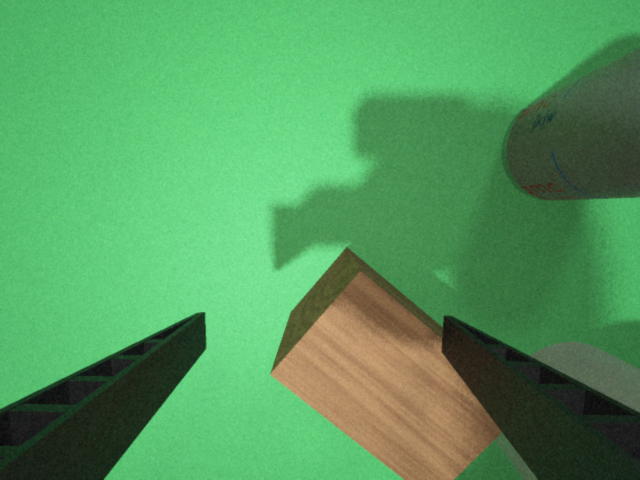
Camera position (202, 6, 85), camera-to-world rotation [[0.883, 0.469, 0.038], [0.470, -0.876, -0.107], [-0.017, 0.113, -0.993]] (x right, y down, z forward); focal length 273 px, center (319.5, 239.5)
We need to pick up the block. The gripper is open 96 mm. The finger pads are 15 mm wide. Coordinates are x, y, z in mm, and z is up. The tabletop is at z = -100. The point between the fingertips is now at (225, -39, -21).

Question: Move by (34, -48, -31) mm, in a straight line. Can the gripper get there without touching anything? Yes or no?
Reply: No

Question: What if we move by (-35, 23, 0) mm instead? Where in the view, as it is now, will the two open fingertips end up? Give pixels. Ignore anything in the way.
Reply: (151, 242) and (395, 244)

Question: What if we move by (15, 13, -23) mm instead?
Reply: (264, 301) and (463, 304)
